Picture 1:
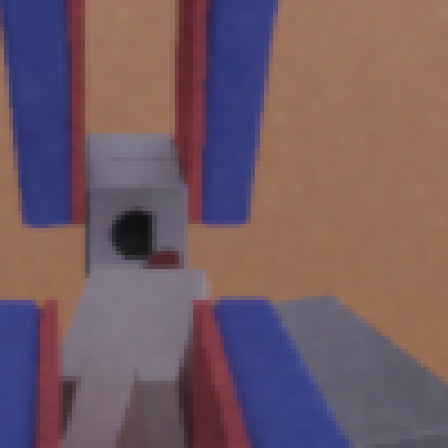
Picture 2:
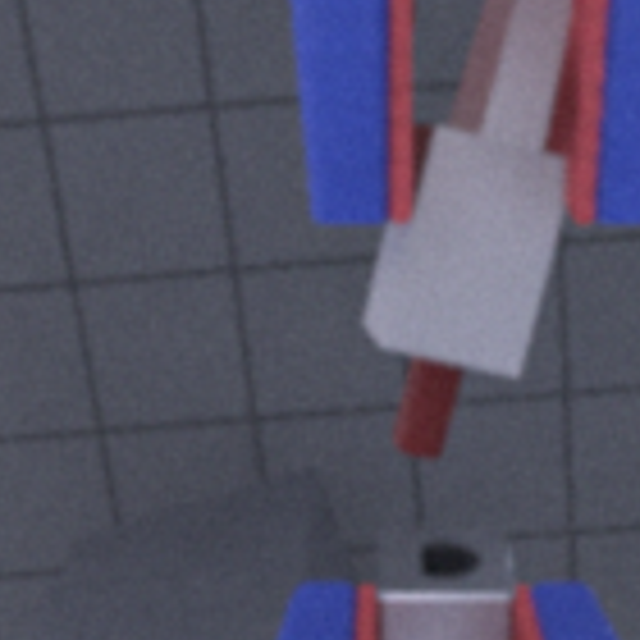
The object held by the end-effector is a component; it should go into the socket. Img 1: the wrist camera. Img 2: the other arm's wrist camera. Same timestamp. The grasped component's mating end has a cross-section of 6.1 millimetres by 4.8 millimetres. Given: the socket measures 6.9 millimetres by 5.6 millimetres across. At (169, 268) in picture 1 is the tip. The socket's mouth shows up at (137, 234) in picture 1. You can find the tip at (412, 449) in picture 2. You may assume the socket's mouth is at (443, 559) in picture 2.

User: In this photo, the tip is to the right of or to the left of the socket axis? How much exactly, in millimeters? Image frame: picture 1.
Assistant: 3 mm right
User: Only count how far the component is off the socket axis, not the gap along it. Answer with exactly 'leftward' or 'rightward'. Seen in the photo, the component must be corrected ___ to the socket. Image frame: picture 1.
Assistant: leftward
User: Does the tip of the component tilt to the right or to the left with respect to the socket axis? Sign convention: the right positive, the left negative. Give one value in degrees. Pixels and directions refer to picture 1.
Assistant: 16
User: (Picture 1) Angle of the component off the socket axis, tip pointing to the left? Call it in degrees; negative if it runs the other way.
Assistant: -16
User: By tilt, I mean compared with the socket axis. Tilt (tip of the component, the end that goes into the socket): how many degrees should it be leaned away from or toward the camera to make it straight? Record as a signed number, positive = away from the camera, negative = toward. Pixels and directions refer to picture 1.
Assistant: 10°
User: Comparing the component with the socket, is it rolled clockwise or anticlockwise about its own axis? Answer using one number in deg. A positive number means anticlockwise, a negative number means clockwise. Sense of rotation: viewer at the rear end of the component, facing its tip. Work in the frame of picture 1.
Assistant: 7
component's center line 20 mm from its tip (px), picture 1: (139, 369)
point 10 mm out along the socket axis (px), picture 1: (141, 262)
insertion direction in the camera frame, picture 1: [0.01, -0.25, 0.97]
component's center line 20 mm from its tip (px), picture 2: (463, 250)
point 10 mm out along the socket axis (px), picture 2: (445, 471)
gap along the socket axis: 13 mm
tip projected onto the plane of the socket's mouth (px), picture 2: (411, 560)
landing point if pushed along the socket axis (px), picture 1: (162, 233)
